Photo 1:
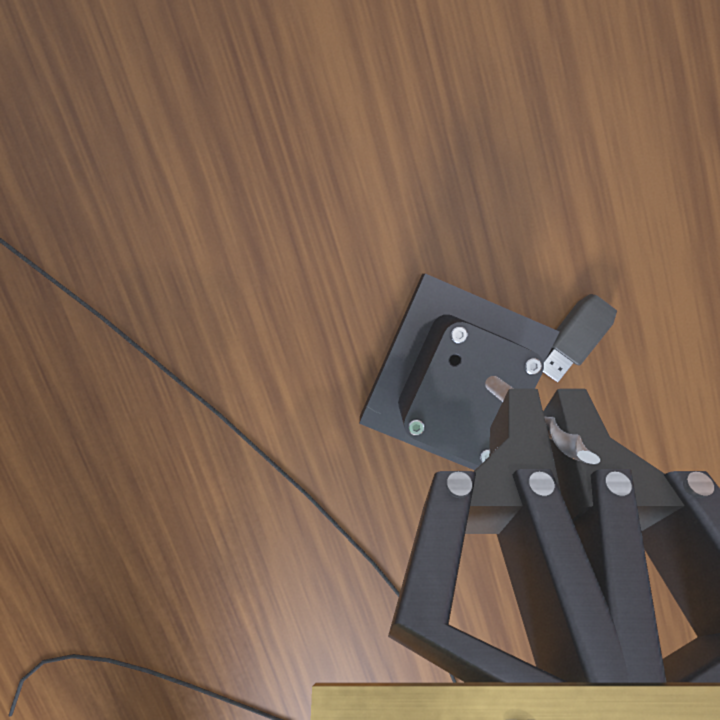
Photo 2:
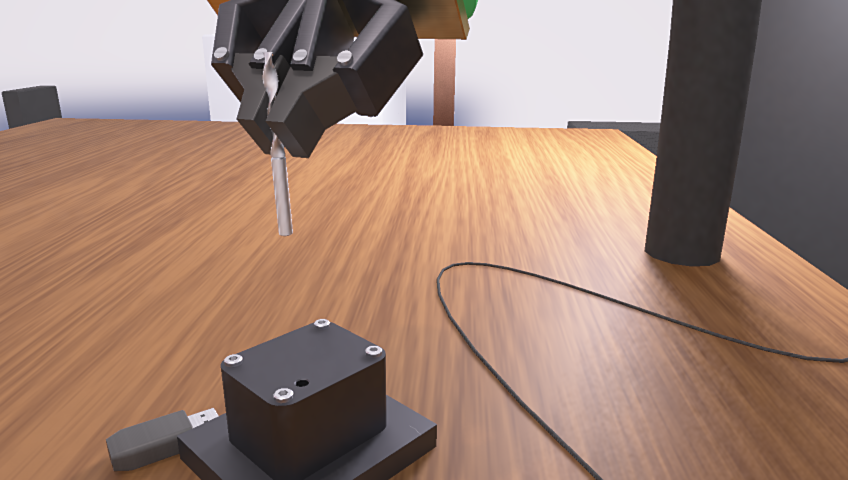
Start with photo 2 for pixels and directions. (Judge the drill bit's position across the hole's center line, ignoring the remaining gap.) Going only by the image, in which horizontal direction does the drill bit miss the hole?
Leftward

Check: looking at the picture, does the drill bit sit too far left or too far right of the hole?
Too far left

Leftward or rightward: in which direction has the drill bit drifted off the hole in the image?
Leftward

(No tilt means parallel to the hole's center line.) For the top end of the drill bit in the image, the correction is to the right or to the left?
right

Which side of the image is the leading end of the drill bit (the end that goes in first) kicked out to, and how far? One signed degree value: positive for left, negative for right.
-2°

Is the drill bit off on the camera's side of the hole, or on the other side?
the camera's side

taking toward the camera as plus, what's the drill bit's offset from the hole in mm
+4 mm

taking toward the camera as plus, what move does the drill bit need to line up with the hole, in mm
-4 mm
